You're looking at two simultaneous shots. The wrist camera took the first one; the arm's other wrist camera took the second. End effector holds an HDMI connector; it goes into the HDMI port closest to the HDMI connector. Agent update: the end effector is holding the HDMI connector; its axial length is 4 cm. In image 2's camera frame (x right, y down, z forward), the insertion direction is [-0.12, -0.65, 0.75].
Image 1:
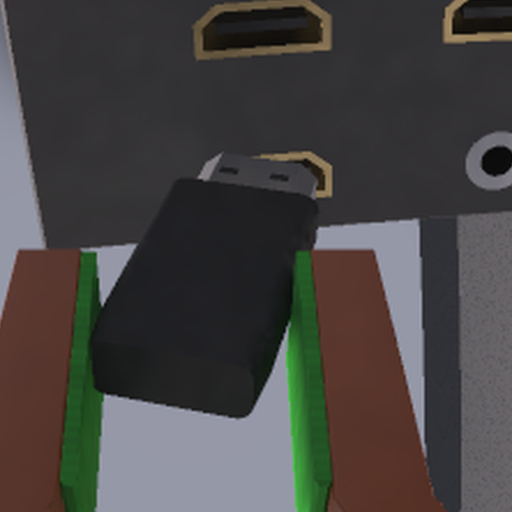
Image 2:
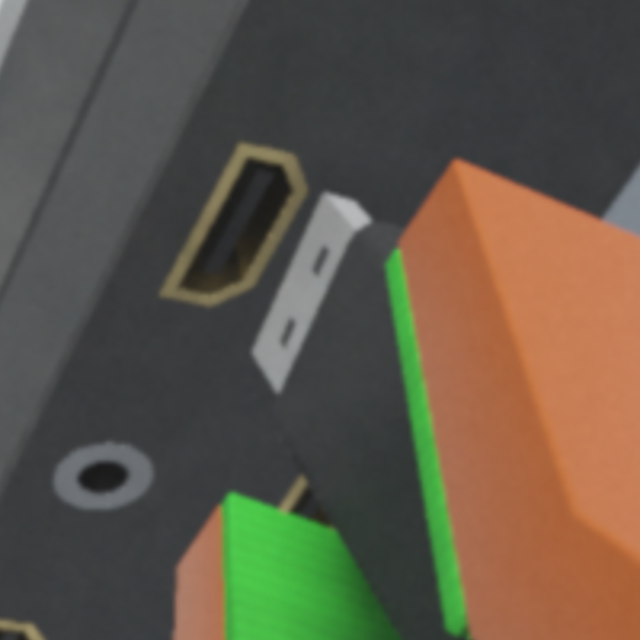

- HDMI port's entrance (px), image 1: [269, 178]
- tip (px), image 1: [261, 172]
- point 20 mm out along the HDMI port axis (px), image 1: [288, 265]
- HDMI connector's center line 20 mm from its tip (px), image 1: [220, 262]
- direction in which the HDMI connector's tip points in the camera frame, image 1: [0.27, -0.61, 0.75]
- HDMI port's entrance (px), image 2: [239, 230]
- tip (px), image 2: [311, 279]
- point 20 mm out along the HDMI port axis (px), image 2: [284, 420]
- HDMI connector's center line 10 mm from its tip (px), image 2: [356, 339]
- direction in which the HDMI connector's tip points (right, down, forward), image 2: [-0.24, -0.38, 0.89]
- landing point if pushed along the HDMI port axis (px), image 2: [297, 228]
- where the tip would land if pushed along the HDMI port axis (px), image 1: [256, 149]
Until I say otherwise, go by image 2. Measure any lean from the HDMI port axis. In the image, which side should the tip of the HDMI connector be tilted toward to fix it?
Right
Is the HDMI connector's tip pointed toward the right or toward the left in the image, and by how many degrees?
Toward the left, 11°
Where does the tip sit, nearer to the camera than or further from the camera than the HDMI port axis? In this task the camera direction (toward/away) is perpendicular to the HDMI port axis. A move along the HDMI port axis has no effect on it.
further
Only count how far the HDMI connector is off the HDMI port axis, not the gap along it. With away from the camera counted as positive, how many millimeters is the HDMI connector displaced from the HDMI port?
1.3 mm
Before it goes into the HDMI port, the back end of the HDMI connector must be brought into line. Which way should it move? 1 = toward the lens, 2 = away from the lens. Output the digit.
2
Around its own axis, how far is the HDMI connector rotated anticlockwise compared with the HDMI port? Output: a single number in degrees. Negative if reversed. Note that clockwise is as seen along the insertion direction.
-4
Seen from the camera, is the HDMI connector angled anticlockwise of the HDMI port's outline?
No
